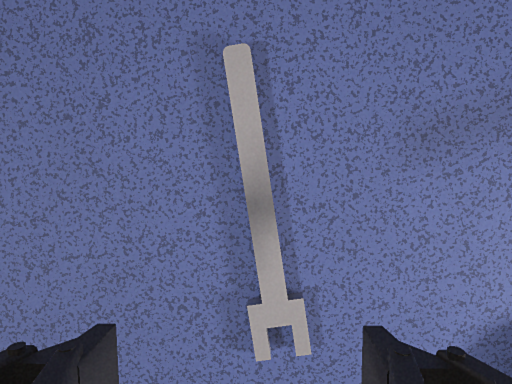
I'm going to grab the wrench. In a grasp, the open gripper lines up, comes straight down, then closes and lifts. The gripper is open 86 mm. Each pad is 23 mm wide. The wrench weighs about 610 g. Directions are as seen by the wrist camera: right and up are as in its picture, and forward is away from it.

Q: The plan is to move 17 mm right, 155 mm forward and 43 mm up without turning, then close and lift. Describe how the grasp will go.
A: It's held firmly, and lifts cleanly.
